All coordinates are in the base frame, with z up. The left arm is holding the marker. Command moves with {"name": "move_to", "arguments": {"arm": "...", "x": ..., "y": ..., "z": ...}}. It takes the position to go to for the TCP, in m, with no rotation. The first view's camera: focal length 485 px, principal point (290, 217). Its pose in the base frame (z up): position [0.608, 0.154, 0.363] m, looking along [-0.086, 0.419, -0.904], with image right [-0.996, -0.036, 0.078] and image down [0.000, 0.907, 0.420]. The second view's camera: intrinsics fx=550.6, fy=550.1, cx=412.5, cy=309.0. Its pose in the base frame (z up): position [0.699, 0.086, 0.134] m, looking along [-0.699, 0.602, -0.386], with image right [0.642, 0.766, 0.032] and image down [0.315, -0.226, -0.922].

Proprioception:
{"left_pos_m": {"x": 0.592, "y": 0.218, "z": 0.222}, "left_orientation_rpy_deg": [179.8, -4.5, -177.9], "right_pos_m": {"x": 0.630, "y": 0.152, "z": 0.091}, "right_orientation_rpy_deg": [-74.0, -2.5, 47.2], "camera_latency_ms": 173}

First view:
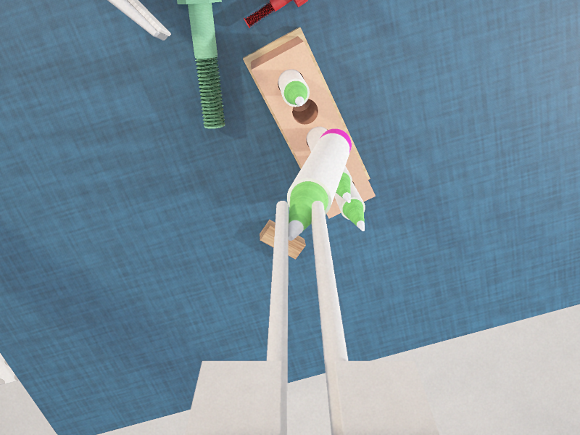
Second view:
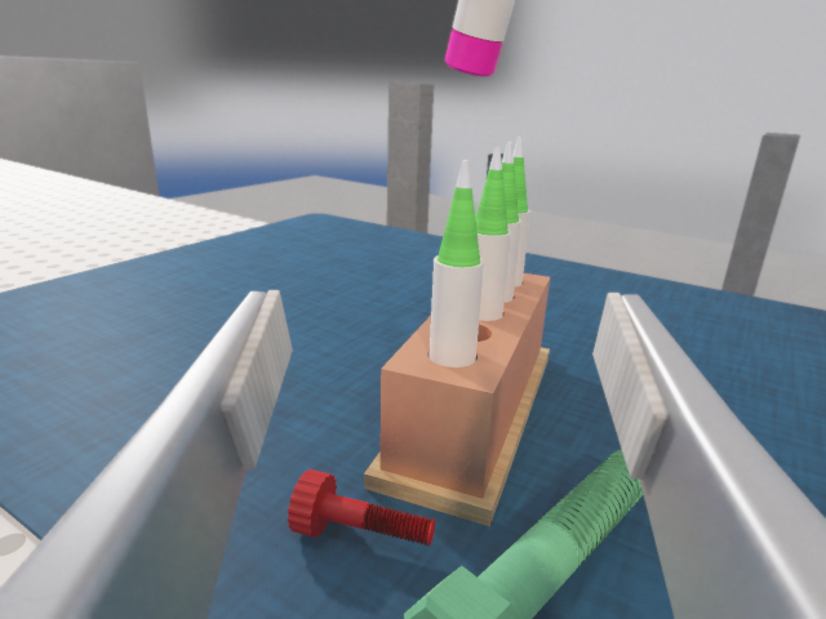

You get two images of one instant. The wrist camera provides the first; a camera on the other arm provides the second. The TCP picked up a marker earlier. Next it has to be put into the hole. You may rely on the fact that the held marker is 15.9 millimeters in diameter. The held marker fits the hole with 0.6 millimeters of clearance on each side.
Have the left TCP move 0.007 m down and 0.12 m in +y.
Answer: {"name": "move_to", "arguments": {"arm": "left", "x": 0.592, "y": 0.338, "z": 0.215}}
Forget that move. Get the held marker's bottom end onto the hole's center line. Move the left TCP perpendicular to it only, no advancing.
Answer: {"name": "move_to", "arguments": {"arm": "left", "x": 0.597, "y": 0.222, "z": 0.222}}
